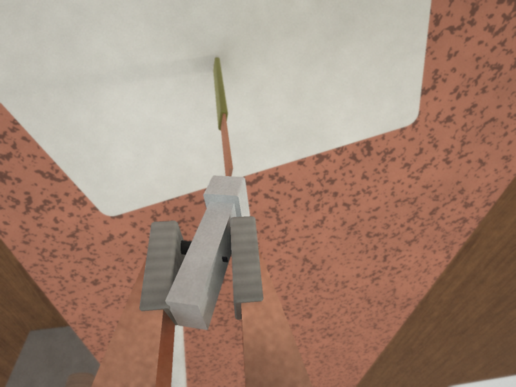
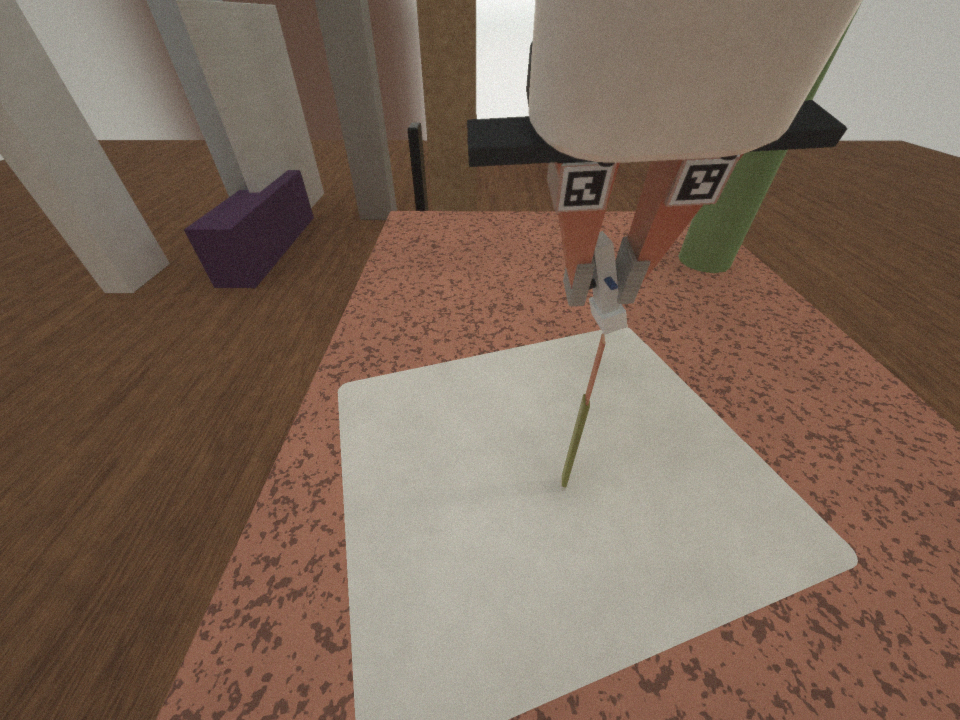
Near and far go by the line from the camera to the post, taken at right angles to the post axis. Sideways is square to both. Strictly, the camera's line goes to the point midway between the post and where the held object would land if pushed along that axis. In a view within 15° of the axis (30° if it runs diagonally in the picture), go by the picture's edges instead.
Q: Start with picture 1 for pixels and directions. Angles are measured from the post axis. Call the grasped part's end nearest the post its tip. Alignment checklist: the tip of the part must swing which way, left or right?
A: left
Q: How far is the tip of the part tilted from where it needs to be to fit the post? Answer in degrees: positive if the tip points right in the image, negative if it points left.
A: +19°
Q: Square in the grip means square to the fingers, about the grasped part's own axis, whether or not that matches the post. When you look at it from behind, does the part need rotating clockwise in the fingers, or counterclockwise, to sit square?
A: clockwise
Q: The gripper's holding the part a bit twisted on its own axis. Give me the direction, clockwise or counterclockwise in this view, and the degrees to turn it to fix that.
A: Clockwise, 6°
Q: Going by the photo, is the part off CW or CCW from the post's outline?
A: It's off 17° CCW.
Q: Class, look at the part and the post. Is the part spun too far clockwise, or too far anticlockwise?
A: anticlockwise
